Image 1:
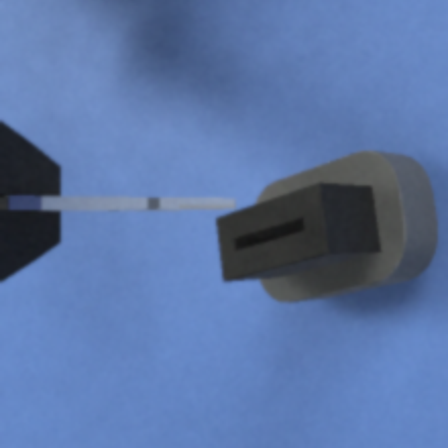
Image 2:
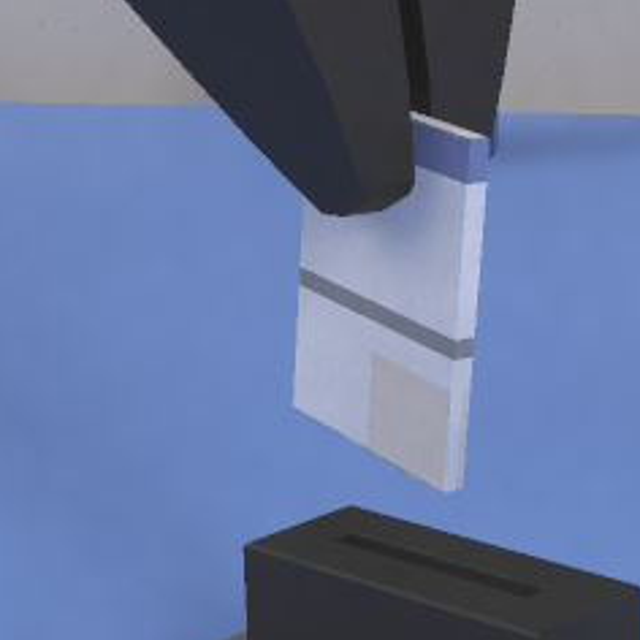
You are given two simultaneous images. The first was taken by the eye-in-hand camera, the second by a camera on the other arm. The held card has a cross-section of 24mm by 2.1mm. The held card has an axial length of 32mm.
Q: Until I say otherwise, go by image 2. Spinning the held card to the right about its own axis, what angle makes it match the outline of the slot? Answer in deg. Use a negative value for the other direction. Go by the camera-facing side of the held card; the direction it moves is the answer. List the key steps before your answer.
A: Across its leading end, its midline runs from (364, 449) to (382, 445)
Matched to the slot, that would run from (366, 449) to (381, 444)
So it's rolled about 11° to the left
=> 11
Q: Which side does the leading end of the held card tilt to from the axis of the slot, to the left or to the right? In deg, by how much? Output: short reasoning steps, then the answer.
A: Leading end at (373, 447)
20 mm back along its center line: (386, 240)
If it were straight, that would be at (367, 235)
The difference has a component of 19.3 px to the right
At about 11.1 px/mm, that's 19.3 / 11.1 = 1.7 mm
Its tail end leans asin(1.7 / 20) = 5° that way, so its leading end points to the left
=> Left, 5°
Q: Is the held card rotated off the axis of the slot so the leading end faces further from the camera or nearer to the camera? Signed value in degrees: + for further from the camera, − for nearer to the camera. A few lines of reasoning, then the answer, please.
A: Leading end at (373, 447)
20 mm back along its center line: (386, 240)
If it were straight, that would be at (367, 235)
The difference has a component of 3.4 px nearer to the camera
At about 2.17 px/mm, that's 3.4 / 2.17 = 1.6 mm
Its tail end leans asin(1.6 / 20) = 5° that way, so its leading end points further from the camera
=> 5
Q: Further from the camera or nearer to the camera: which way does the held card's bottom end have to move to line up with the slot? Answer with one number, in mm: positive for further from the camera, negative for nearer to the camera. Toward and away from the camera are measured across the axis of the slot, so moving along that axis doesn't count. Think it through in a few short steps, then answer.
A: Image 2: leading end at (373, 447), slot at (435, 562)
Image 1: leading end at (207, 204), slot at (267, 234)
Let g be the gap along the axis, d the offset away from image 2's camera, and s the offset to the right in image 2
s ≈ -5.5 mm
In image 2 it looks 10.8 mm out along the axis: 0.94 g + 0.35 d + 0.01 s = 10.8
In image 1 it looks 10.4 mm out along the axis: 0.84 g - 0.43 d + 0.33 s = 10.4
Solving: g = 12.8 mm, d = -3.4 mm
=> 3.4
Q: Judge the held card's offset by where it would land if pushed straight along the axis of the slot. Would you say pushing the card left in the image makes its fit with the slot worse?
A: Yes
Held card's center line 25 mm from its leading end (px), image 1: (43, 204)
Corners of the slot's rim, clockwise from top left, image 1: (233, 239), (302, 217), (303, 230), (235, 250)
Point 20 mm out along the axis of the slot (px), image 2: (431, 361)
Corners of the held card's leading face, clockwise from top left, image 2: (293, 407), (311, 404), (462, 490), (443, 494)
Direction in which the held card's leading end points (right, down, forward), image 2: [-0.05, 0.94, 0.33]
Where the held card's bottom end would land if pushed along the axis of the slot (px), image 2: (377, 576)
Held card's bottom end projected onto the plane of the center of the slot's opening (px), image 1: (269, 206)
